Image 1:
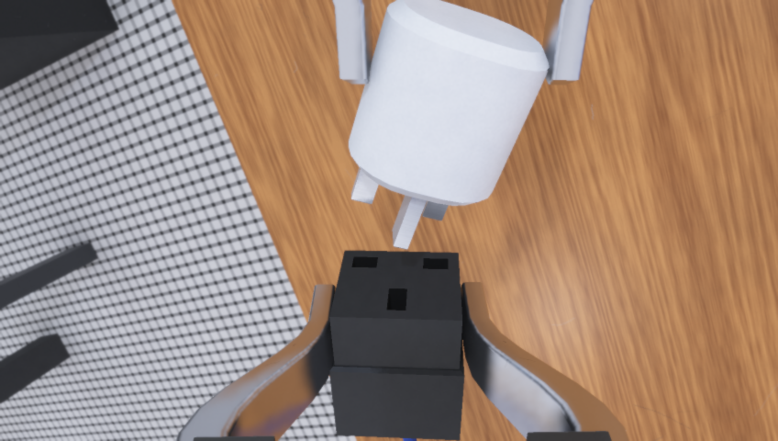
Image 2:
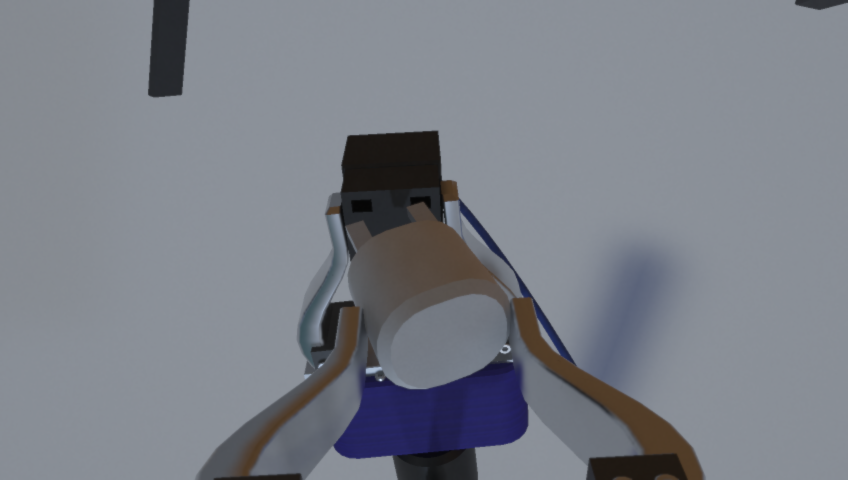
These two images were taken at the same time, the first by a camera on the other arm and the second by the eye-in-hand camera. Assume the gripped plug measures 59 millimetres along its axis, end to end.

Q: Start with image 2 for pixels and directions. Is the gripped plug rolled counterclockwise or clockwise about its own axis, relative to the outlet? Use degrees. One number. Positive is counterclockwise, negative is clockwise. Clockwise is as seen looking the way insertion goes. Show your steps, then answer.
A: Across its tip, its midline runs from (352, 252) to (427, 228)
Matched to the outlet, that would run from (351, 249) to (428, 232)
So it's rolled about 6° counterclockwise
So: 6

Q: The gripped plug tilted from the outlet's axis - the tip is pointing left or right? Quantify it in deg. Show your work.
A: Tip at (390, 240)
50 mm back along its center line: (439, 323)
If it were straight, that would be at (385, 335)
The difference has a component of 53.1 px right
At about 3.48 px/mm, that's 53.1 / 3.48 = 15.3 mm
Its rear end leans asin(15.3 / 50) = 18° that way, so its tip points left
So: Left, 18 degrees

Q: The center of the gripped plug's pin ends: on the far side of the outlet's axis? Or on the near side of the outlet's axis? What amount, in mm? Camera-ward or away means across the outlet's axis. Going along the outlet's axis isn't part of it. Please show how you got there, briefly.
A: Image 2: tip at (390, 240), outlet at (393, 226)
Image 1: tip at (398, 225), outlet at (398, 282)
Let g be the gap along the axis, d the offset away from image 2's camera, and s the offset to the right in image 2
s ≈ -0.7 mm
In image 2 it looks 5.2 mm out along the axis: 0.52 g + 0.85 d = 5.2
In image 1 it looks 16.2 mm out along the axis: 0.77 g - 0.62 d - 0.12 s = 16.2
Solving: g = 17.3 mm, d = -4.5 mm
So: Near side, 4.5 mm

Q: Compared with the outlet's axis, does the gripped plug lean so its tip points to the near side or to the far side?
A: Far side
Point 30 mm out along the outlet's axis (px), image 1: (397, 195)
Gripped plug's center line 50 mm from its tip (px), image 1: (459, 59)
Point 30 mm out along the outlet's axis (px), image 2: (391, 271)
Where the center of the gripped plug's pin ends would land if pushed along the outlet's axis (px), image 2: (391, 215)
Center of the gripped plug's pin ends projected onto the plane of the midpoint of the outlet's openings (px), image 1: (398, 272)
